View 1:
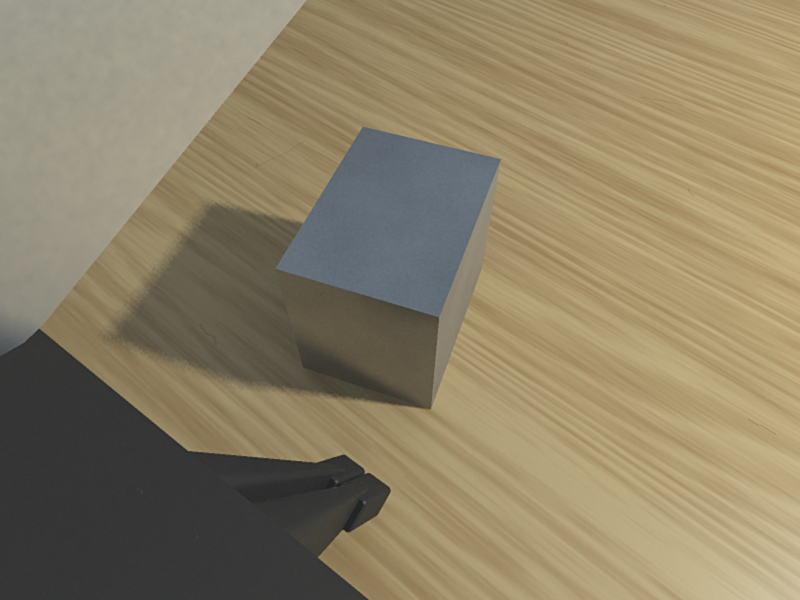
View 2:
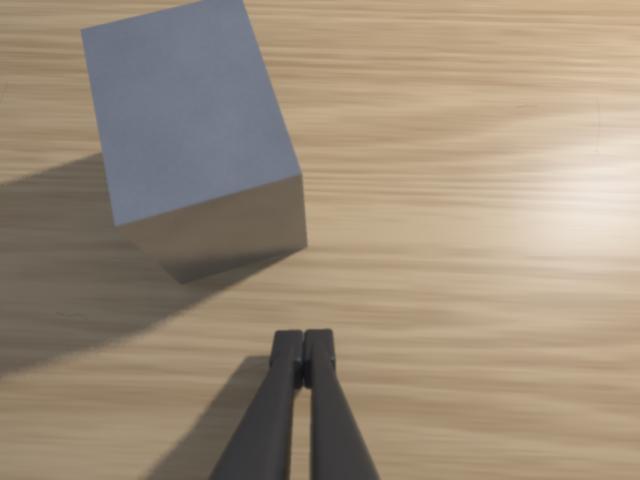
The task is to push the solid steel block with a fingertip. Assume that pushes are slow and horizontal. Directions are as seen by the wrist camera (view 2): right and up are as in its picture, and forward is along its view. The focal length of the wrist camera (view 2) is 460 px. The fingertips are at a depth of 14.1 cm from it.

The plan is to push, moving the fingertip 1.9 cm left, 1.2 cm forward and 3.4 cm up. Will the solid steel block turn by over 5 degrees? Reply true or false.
false
